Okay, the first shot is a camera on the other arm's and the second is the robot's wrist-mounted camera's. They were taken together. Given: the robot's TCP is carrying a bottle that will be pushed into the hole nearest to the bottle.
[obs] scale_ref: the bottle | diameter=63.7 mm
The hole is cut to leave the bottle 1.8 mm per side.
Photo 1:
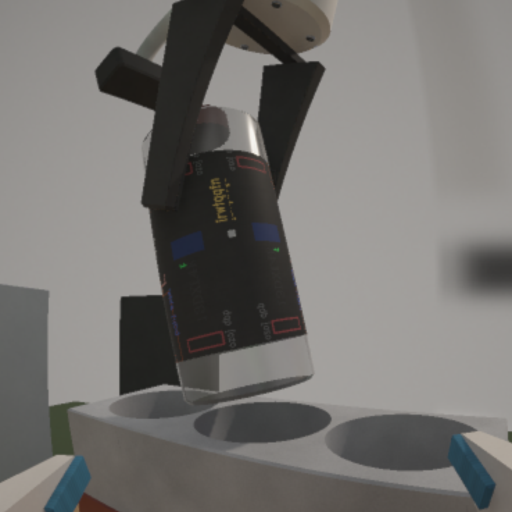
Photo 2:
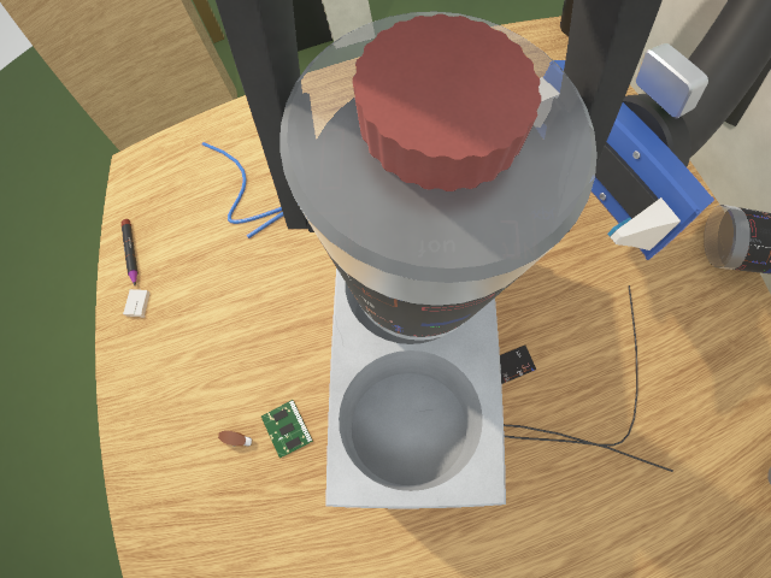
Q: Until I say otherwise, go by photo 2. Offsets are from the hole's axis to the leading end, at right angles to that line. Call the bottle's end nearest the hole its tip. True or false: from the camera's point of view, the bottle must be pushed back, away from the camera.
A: True

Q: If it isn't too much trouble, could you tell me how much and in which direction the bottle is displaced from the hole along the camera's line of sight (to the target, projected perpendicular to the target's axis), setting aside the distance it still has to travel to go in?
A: 2.9 mm toward the camera

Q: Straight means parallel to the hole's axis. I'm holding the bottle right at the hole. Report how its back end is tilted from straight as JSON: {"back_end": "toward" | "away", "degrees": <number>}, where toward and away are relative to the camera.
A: {"back_end": "toward", "degrees": 12}

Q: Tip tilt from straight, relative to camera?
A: 12° away from the camera.

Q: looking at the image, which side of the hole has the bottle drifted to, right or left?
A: right
